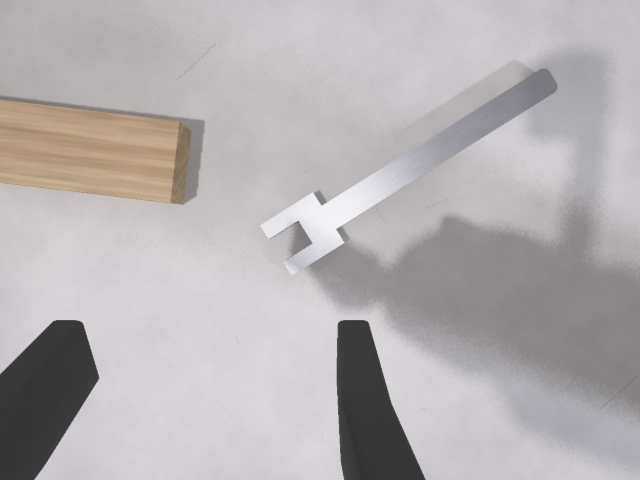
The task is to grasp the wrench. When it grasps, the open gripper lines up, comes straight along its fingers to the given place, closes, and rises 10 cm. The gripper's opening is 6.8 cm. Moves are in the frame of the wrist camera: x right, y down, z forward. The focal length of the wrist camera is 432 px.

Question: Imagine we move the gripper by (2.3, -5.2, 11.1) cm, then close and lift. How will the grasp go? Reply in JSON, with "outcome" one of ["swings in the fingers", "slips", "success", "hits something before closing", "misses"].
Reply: {"outcome": "misses"}
